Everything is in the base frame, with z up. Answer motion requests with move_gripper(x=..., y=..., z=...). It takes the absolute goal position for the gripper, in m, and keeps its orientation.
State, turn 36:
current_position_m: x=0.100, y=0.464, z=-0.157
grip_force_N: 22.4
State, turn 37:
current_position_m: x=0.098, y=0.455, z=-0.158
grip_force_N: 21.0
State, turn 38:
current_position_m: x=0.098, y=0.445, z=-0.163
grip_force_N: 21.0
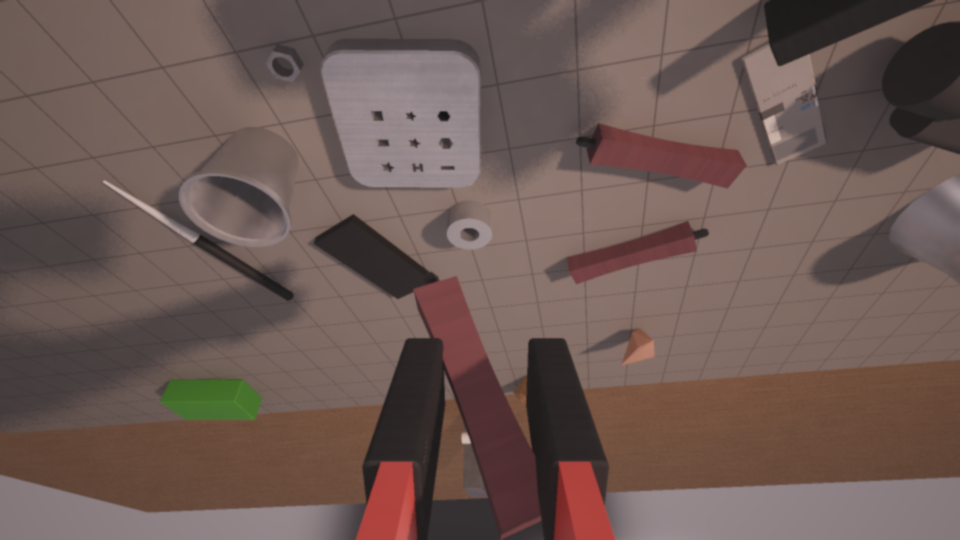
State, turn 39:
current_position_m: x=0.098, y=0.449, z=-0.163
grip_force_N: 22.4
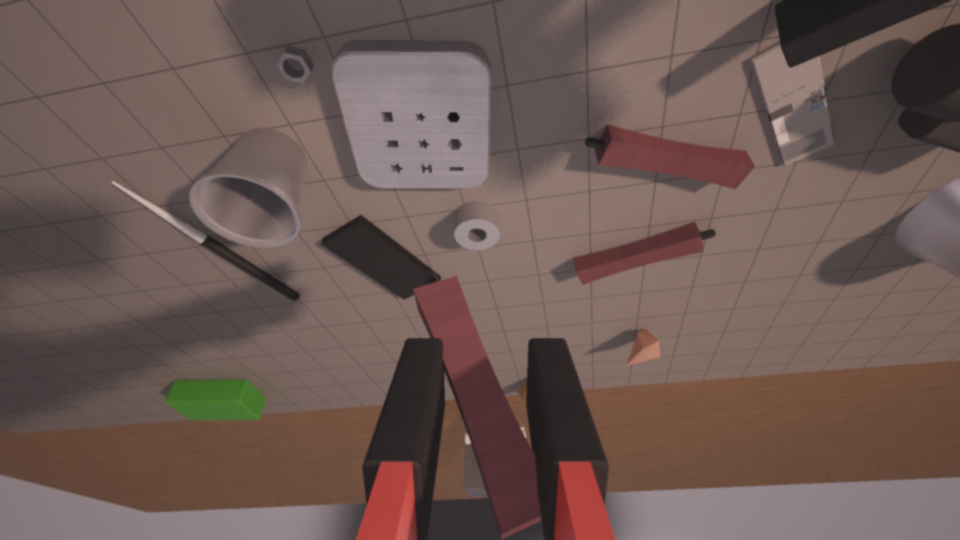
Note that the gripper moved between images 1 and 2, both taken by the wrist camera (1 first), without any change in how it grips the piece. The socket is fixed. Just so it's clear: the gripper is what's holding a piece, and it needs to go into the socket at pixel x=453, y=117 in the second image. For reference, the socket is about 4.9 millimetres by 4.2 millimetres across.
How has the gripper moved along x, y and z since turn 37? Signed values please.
x=0.000, y=-0.006, z=-0.005

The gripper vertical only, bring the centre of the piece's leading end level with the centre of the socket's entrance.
move_gripper(x=0.098, y=0.449, z=-0.227)
